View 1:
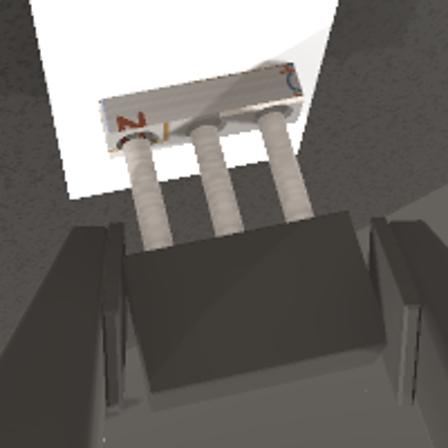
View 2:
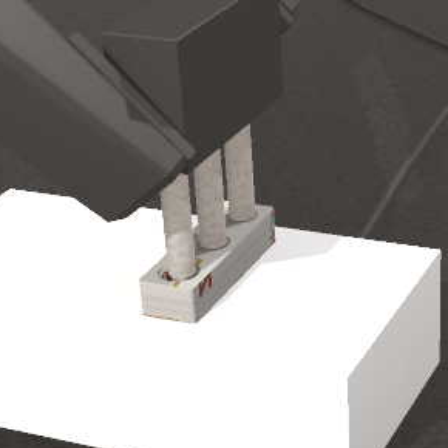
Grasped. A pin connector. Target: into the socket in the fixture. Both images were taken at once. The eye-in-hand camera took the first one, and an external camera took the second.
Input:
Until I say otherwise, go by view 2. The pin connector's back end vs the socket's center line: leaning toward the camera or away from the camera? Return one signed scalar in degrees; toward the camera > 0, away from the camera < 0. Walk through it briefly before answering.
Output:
If it were straight, the pin connector would be seen about 64° from end-on
It's seen about 64° from end-on
Its back end leans 64 - 64 = 0°
Answer: 0
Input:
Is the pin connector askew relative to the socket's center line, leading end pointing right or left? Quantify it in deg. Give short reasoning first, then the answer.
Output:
Leading end at (213, 242)
30 mm back along its center line: (200, 79)
If it were straight, that would be at (200, 79)
The difference has a component of 0.0 px right
At about 6.02 px/mm, that's 0.0 / 6.02 = 0.0 mm
Its back end leans asin(0.0 / 30) = 0° that way
Answer: 0 degrees
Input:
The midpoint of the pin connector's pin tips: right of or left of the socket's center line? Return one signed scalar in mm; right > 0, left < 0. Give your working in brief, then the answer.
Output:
Leading end at (213, 242), socket at (209, 242)
Gap along the axis ≈ 0.2 mm
Pushed straight in, it lands at (213, 243)
Its miss has a component of 3.9 px right
Scale that way ≈ 5.65 px/mm
Offset = 3.9 / 5.65 = 0.7 mm
Answer: 0.7
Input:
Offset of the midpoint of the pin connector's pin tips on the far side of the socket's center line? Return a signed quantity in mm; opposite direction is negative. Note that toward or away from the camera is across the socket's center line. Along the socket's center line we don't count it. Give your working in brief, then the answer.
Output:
View 2: leading end at (213, 242), socket at (209, 242)
View 1: leading end at (203, 131), socket at (205, 128)
Let g be the gap along the axis, d the offset away from view 2's camera, and s the offset to the right in view 2
s ≈ 0.7 mm
In view 2 it looks -0.2 mm out along the axis: 0.9 g + 0.43 d = -0.2
In view 1 it looks -0.5 mm across the axis (right is positive): 0.94 d + 0.33 s = -0.5
Solving: g = 0.1 mm, d = -0.8 mm
Answer: -0.8
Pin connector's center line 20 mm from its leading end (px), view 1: (231, 238)
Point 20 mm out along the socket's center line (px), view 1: (233, 235)
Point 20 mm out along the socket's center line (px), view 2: (200, 136)
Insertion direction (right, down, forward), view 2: [0.04, 0.86, 0.51]
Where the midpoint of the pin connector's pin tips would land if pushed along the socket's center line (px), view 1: (203, 130)
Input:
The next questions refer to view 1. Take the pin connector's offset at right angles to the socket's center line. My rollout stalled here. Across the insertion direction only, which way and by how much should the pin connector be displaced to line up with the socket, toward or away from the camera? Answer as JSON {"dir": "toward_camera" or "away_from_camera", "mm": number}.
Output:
{"dir": "toward_camera", "mm": 0.9}
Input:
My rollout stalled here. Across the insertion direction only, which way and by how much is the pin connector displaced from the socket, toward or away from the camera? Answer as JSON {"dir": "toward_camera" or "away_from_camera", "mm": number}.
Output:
{"dir": "away_from_camera", "mm": 0.9}
